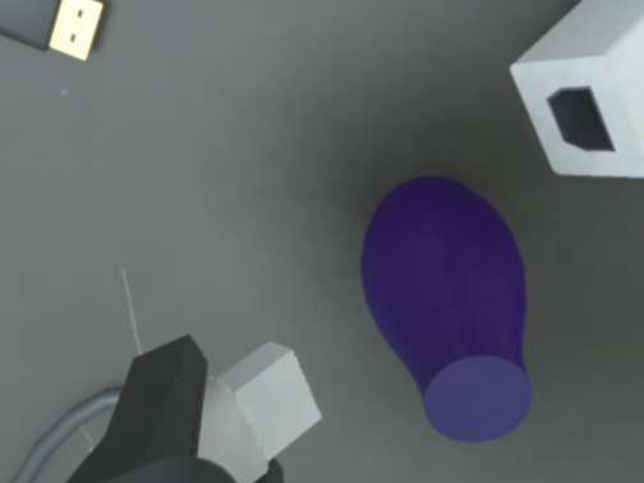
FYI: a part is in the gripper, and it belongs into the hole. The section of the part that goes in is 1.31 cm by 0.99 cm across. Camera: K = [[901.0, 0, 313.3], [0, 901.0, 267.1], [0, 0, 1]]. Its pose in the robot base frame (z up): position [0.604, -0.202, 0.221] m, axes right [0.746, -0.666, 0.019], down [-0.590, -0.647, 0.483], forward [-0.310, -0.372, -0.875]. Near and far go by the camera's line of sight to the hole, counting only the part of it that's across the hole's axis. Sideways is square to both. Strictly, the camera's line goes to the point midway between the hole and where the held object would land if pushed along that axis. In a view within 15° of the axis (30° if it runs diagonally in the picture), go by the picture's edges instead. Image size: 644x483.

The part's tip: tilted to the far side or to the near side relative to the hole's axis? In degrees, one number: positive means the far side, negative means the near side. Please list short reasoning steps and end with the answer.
Tip at (289, 375)
10 mm back along its center line: (241, 413)
If it were straight, that would be at (245, 419)
The difference has a component of 1.1 px to the near side
At about 1.54 px/mm, that's 1.1 / 1.54 = 0.7 mm
Its back end leans asin(0.7 / 10) = 4° that way, so its tip points to the far side
Answer: 4
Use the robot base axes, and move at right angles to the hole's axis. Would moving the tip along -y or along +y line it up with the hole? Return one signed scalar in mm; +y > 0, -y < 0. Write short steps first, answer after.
Move toward the bottom of the picture ≈ 4.0 mm, along [0.13, -0.90, 0.42]
Move to the far side ≈ 6.5 mm, along [-0.65, -0.40, -0.65]
y: 4.0 × -0.9 + 6.5 × -0.4 = -6.2 mm
Answer: -6.2
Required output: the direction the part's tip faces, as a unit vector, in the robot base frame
[0.71, -0.32, -0.63]
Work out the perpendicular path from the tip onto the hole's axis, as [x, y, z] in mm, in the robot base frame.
[-3.7, -6.2, -2.5]
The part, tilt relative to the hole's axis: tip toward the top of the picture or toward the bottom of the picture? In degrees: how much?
down, 7 degrees
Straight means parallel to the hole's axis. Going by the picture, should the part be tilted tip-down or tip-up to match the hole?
tip-up
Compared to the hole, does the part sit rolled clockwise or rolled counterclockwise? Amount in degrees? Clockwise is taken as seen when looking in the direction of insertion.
clockwise, 2 degrees
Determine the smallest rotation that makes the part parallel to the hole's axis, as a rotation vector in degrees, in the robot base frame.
[5, -1, 6]
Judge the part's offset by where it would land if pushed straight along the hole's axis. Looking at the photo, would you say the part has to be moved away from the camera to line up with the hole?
Yes
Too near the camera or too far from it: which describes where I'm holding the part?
Too near the camera.
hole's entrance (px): (578, 119)
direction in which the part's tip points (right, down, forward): [0.73, -0.52, 0.45]
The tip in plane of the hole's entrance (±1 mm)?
no
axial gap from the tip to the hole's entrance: 82.0 mm
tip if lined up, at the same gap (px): (298, 402)
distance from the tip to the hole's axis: 7.7 mm
